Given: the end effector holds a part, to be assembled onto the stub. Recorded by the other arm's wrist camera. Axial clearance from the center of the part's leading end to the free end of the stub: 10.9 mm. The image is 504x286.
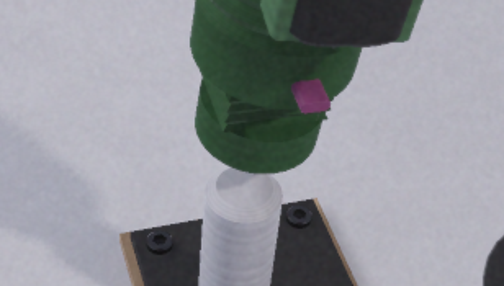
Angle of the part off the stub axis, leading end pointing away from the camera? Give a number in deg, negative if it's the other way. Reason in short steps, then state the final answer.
If it were straight, the part would be seen about 46° from end-on
It's seen about 44° from end-on
Its upper end leans 46 - 44 = 2° nearer to the camera, so its leading end points further from the camera
Answer: 2
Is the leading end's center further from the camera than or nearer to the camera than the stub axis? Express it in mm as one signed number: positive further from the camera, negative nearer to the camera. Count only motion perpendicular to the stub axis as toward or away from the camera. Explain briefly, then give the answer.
Leading end at (255, 128), stub at (244, 186)
Gap along the axis ≈ 10.9 mm
Pushed straight on, it lands at (251, 169)
Its miss has a component of 16.9 px further from the camera
Scale that way ≈ 3.9 px/mm
Offset = 16.9 / 3.9 = 4.3 mm
Answer: 4.3
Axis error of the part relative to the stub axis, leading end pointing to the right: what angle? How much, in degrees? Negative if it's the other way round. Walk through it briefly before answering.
Leading end at (255, 128)
20 mm back along its center line: (274, 46)
If it were straight, that would be at (265, 42)
The difference has a component of 9.3 px to the right
At about 6.03 px/mm, that's 9.3 / 6.03 = 1.5 mm
Its upper end leans asin(1.5 / 20) = 4° that way, so its leading end points to the left
Answer: -4
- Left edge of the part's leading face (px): (194, 118)
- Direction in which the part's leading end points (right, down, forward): [-0.12, 0.66, 0.75]
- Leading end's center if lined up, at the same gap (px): (248, 144)
